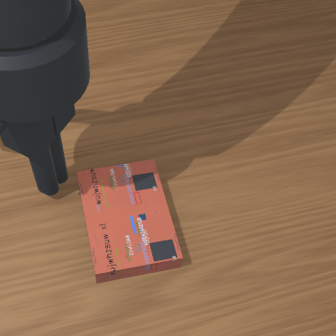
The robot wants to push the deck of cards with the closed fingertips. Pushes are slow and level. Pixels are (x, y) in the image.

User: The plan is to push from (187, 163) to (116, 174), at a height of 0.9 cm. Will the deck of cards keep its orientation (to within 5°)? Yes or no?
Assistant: No
